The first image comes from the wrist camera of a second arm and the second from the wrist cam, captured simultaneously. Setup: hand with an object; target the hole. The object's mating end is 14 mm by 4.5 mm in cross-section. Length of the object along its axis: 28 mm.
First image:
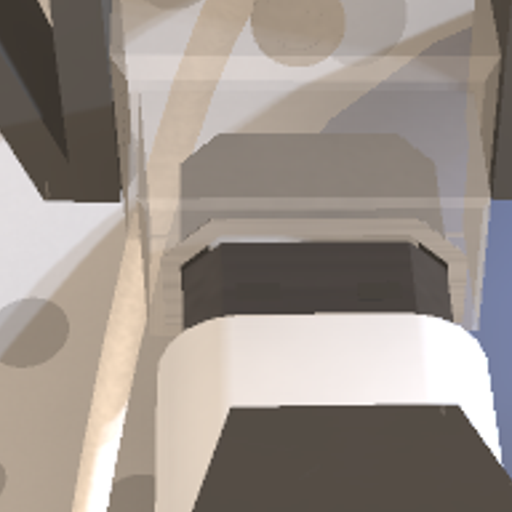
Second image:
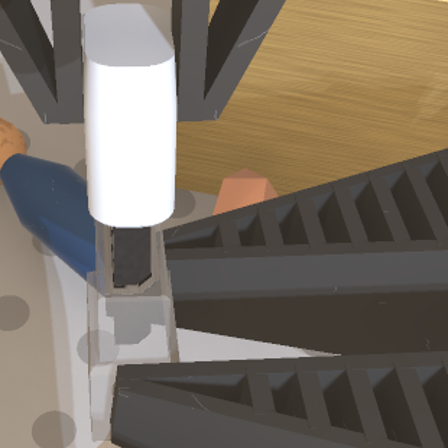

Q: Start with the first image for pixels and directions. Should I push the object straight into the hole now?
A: Yes. It's lined up and straight, so slide it straight in.
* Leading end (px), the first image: (315,274)
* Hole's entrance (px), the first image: (315,272)
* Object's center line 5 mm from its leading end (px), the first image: (319,335)
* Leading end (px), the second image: (130,252)
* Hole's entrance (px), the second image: (130,253)
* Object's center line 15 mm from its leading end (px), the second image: (129,145)
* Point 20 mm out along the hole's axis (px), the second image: (129,106)
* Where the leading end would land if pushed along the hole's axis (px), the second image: (130,253)
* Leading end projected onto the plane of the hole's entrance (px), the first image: (315,272)
